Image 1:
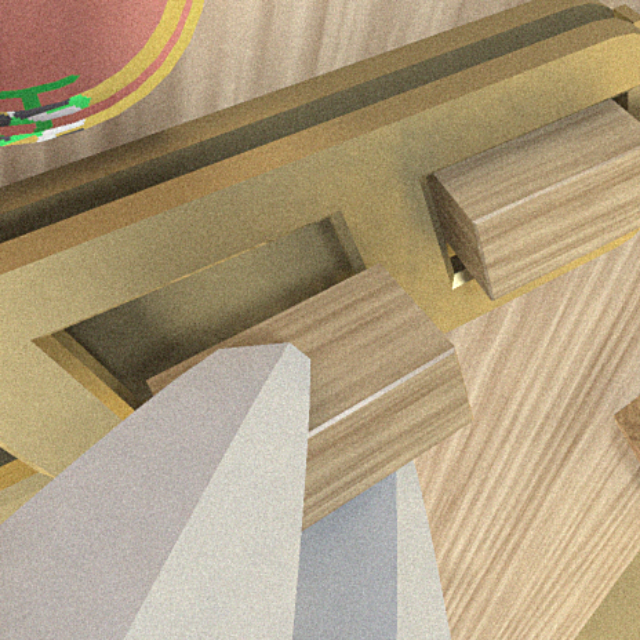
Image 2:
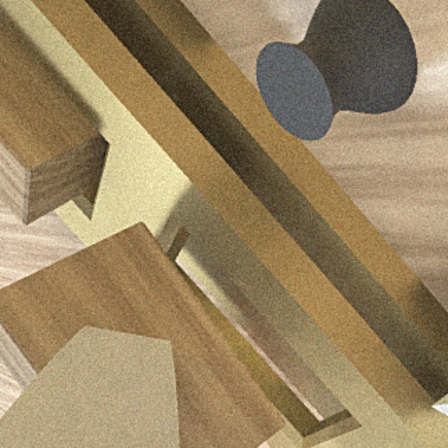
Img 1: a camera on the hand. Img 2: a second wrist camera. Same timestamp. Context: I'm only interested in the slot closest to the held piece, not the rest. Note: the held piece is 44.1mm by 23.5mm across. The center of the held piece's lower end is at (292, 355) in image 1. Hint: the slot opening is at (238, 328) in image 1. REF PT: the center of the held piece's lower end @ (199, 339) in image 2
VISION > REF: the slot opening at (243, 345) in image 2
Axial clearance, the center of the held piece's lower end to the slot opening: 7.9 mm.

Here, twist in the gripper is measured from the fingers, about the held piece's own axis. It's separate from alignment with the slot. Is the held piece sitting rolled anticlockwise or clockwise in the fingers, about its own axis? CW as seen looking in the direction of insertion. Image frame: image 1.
clockwise
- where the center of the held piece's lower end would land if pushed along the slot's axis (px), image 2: (229, 315)

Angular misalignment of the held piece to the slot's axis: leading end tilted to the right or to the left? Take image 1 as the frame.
left

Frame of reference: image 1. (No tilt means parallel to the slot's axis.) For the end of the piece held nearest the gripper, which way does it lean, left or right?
right
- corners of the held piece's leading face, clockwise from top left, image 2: (144, 223), (284, 421), (245, 436), (123, 265)

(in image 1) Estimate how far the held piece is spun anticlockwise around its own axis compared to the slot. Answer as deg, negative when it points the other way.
-3

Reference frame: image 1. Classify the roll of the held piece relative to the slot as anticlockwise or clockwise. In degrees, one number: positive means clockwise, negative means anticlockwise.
3

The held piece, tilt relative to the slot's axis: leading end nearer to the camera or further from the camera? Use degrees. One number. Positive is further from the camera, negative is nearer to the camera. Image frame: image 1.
1

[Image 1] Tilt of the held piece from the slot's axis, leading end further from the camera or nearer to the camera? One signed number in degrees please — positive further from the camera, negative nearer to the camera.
1
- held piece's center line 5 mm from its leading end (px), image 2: (177, 352)
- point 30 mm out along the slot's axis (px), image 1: (286, 441)
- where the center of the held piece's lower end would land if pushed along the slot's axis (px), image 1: (280, 329)

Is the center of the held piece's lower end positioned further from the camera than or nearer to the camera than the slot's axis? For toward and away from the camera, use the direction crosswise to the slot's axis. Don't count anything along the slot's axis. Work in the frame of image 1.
further
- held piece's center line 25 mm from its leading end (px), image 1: (351, 440)
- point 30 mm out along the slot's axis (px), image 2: (124, 445)
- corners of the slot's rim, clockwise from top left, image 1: (51, 342), (334, 222), (378, 318), (148, 428)

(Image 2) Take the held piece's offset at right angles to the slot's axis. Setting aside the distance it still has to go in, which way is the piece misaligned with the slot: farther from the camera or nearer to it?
Nearer

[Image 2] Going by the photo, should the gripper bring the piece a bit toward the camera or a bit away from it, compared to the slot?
A bit away from the camera, 4.6 mm.
